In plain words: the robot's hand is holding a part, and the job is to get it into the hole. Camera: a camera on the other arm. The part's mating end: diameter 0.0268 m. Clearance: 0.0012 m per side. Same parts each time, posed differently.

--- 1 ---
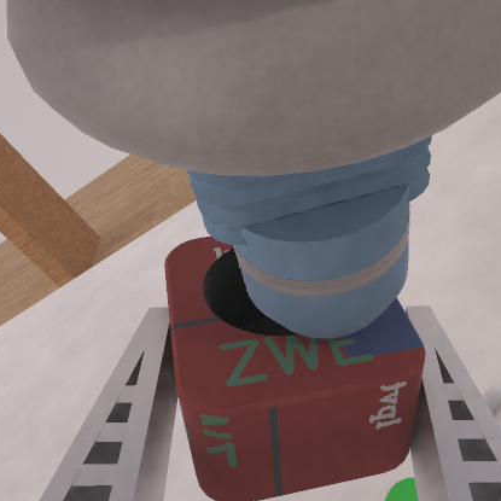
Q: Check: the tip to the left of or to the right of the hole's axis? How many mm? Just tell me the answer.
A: Right, 8.0 mm
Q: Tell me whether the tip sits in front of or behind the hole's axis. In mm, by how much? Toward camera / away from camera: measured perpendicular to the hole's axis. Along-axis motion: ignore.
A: In front, 6.4 mm
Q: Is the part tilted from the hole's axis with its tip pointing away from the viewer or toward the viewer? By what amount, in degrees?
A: Away, 9°
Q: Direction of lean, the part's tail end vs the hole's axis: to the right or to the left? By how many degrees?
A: Left, 6°
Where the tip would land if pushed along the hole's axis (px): (327, 302)
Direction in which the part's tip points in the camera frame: [0.13, 0.66, 0.74]

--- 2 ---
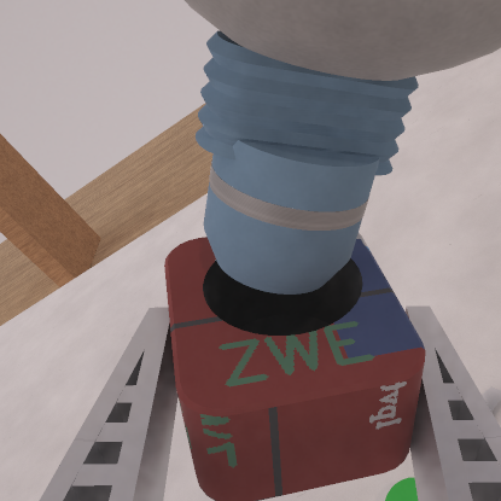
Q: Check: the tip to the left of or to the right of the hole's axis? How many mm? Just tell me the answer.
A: Left, 1.6 mm
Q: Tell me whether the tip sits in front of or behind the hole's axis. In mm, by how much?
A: Behind, 2.0 mm
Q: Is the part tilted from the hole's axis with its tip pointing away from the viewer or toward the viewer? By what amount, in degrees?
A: Toward, 6°
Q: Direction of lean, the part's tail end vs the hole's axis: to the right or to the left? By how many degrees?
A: Right, 13°
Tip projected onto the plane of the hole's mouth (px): (273, 274)
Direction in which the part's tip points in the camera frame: [-0.20, 0.83, 0.52]

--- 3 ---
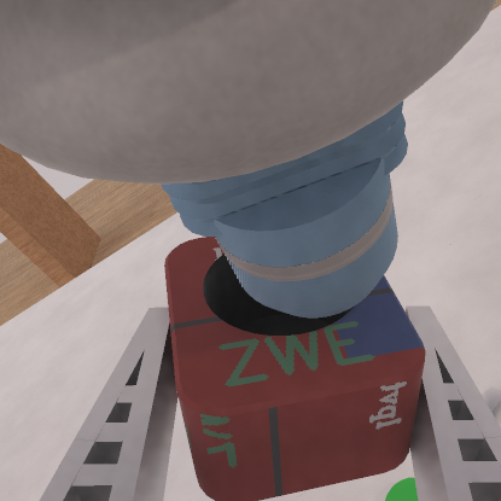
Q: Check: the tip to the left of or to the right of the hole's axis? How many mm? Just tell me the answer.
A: Right, 6.7 mm
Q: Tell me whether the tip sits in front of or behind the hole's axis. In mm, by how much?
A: In front, 5.4 mm
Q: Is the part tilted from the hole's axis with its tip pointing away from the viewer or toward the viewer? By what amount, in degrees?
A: Away, 14°
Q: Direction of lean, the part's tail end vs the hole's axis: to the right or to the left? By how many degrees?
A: Left, 12°
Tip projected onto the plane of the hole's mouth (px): (320, 298)
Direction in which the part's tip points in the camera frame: [0.24, 0.58, 0.78]

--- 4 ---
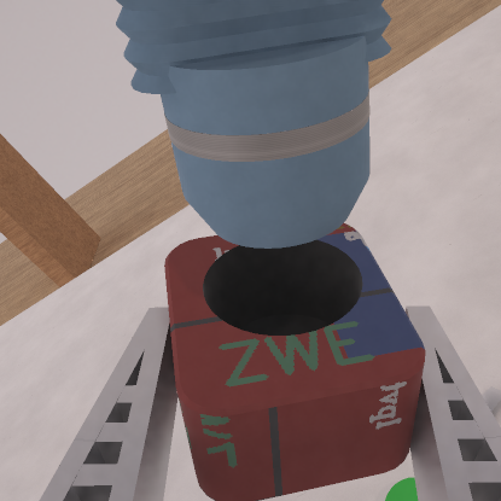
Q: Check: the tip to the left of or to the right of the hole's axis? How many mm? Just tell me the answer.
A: Right, 0.1 mm
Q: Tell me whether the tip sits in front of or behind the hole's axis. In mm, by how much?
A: In front, 9.2 mm
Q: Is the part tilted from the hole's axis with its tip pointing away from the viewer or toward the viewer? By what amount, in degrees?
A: Toward, 3°
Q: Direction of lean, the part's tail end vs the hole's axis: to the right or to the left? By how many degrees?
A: Left, 4°
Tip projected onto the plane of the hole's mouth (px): (284, 313)
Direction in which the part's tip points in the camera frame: [0.09, 0.80, 0.59]

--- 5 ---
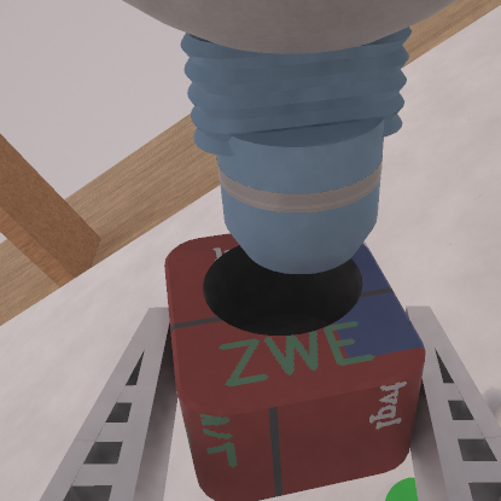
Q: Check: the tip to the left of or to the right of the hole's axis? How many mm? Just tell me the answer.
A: Right, 3.6 mm
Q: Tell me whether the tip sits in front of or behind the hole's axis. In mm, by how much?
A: Behind, 3.8 mm
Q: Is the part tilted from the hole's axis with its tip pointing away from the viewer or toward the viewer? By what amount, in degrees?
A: 0°
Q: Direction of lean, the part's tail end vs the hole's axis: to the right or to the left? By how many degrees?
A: 0°
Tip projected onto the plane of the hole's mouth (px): (301, 267)
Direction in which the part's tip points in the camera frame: [0.02, 0.77, 0.63]

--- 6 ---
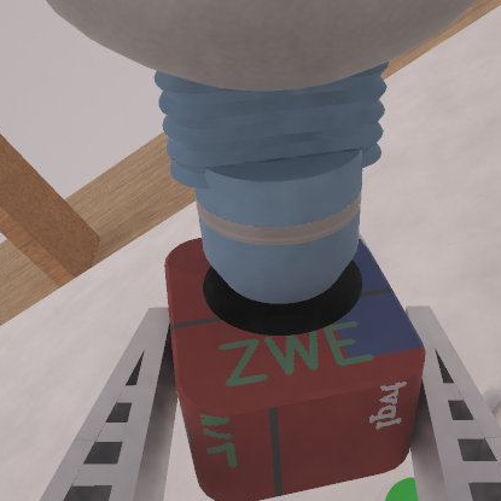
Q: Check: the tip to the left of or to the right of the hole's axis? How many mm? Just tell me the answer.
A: 0.0 mm
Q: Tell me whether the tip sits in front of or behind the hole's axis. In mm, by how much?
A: 0.0 mm
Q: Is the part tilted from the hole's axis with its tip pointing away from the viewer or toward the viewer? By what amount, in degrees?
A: 0°
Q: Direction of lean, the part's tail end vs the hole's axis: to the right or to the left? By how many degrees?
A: 0°
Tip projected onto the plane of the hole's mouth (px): (282, 280)
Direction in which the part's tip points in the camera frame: [0.02, 0.77, 0.63]

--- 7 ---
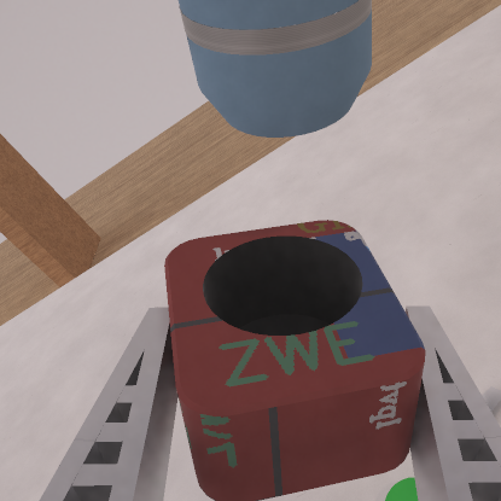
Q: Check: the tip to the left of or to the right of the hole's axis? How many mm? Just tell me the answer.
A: Right, 2.1 mm
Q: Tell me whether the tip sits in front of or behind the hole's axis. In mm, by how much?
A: Behind, 7.7 mm
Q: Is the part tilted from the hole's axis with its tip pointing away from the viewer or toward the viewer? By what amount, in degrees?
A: Away, 6°
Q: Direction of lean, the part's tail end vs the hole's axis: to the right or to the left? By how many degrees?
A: Left, 5°
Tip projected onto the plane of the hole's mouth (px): (292, 255)
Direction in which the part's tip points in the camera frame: [0.10, 0.69, 0.71]
